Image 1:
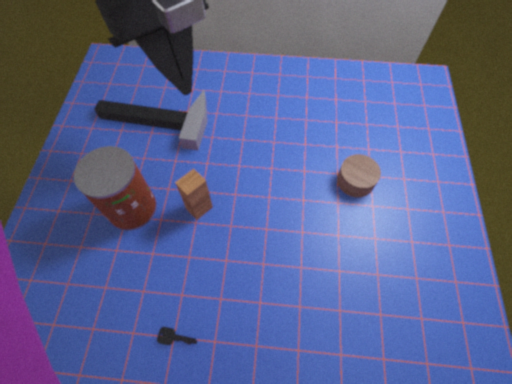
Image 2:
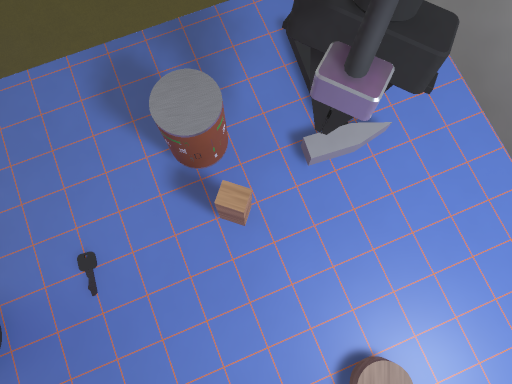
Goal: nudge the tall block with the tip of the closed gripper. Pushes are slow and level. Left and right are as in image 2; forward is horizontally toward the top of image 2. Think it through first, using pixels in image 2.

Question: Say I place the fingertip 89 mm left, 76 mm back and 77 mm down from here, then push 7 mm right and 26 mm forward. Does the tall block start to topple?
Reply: Center of mass: (234, 204)
Path: (227, 227) to (234, 202)
The push is 68 mm up, and the edge of the base is 13 mm past the center of mass.
Tipping takes table friction over about 0.2, and most tables have more.
Answer: Yes
